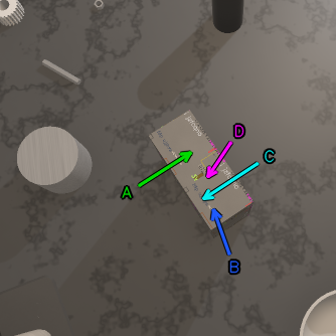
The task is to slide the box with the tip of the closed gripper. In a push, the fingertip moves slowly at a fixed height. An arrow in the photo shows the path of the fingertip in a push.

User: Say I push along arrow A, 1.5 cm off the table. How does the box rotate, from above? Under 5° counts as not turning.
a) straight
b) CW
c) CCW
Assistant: b
